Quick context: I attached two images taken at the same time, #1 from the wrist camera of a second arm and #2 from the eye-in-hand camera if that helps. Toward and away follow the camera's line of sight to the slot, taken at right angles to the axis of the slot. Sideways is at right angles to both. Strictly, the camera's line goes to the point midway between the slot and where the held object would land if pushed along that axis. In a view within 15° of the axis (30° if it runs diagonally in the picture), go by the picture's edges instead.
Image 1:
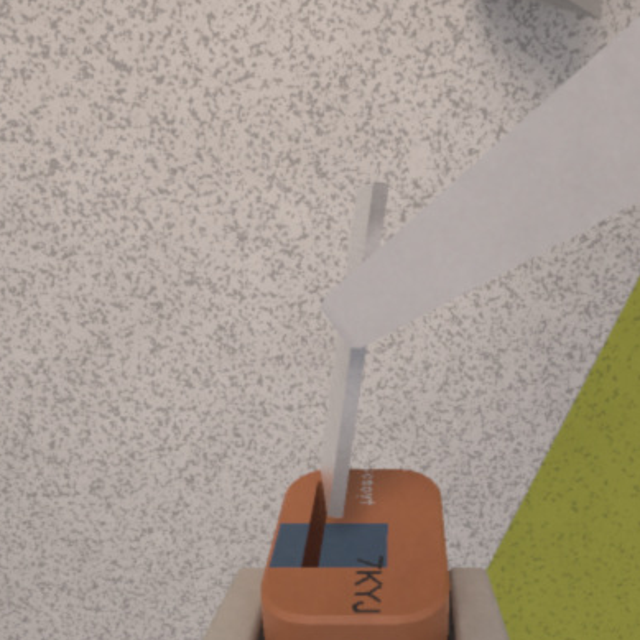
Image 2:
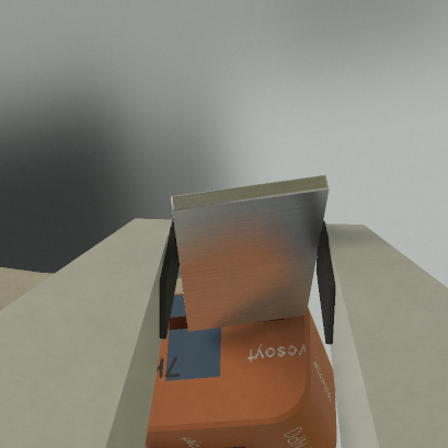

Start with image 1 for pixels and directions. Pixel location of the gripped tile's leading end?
[330, 490]
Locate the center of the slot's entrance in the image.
[318, 520]
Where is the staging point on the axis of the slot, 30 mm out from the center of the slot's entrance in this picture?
[308, 345]
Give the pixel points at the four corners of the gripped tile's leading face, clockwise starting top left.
[320, 466], [332, 467], [342, 518], [327, 518]
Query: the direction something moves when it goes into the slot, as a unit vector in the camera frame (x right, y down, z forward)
[0.00, 0.93, 0.38]
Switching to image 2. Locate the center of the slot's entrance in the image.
[225, 318]
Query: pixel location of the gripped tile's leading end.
[246, 317]
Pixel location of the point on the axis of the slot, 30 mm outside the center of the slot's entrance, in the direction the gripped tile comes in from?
[177, 229]
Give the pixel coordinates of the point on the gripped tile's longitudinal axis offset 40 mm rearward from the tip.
[248, 220]
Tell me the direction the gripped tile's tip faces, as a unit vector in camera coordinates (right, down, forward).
[0.03, 0.45, 0.89]
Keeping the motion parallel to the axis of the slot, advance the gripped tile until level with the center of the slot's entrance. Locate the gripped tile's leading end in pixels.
[249, 324]
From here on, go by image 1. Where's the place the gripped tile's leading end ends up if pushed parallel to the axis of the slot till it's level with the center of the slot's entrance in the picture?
[330, 503]
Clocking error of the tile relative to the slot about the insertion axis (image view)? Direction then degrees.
CCW 9 deg
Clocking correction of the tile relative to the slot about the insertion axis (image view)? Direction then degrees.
CW 9 deg
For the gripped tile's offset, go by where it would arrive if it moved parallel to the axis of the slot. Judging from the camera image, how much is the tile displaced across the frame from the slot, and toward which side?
2.2 mm toward the right
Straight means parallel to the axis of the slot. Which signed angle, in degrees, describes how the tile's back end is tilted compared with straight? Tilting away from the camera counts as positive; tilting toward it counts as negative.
+13°
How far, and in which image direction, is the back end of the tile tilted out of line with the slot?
10° to the right
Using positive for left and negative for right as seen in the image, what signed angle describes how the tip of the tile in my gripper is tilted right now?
10°
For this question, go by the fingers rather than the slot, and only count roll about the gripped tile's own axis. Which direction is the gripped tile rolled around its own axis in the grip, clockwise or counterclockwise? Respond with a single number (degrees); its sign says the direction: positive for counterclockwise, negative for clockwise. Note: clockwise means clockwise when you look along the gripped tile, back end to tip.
10
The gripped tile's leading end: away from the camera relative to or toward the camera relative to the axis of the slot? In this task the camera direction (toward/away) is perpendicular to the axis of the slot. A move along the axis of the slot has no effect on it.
away
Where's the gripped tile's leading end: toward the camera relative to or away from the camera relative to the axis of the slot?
away
